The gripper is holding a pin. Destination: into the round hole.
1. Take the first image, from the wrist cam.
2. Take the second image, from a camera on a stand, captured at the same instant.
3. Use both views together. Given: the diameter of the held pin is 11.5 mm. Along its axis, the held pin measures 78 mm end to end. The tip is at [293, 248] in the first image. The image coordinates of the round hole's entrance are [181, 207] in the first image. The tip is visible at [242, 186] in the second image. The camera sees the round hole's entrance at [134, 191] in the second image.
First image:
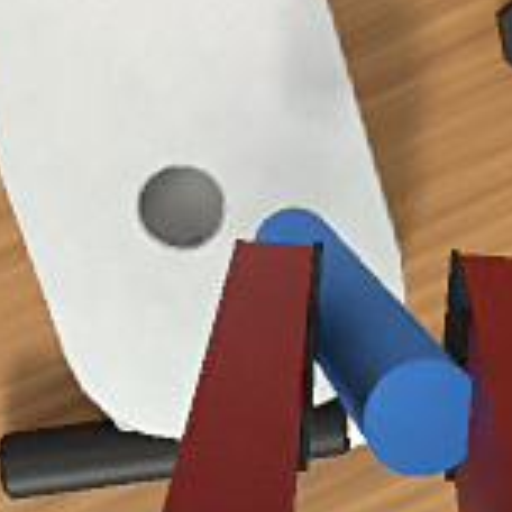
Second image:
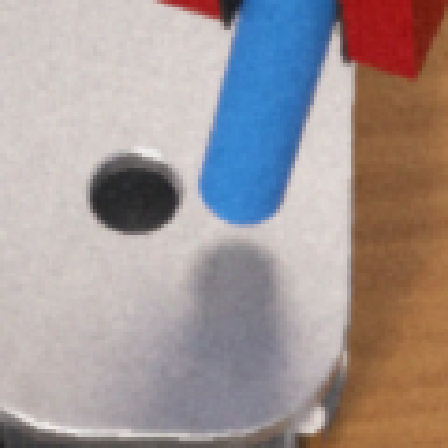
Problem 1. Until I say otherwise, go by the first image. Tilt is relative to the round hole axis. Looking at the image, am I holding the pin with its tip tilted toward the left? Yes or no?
Yes
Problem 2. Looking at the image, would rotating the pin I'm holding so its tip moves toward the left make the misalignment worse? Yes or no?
Yes
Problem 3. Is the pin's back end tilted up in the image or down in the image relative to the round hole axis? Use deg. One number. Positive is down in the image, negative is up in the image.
-2
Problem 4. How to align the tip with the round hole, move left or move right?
left
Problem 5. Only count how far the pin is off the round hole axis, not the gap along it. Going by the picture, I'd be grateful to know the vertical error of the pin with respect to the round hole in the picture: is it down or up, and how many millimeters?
Down, 3 mm
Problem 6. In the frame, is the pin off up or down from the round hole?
down
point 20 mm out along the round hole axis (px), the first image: [177, 241]
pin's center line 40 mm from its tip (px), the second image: [285, 26]
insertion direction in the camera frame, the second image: [-0.02, 0.38, 0.93]
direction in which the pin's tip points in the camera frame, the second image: [-0.14, 0.38, 0.91]
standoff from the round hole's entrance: 15 mm
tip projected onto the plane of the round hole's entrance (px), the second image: [241, 240]
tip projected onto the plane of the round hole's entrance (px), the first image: [289, 222]
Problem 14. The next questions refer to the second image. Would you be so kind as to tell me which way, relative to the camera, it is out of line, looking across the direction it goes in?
Toward the camera
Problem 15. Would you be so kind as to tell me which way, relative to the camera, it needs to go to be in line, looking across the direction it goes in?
Away from the camera
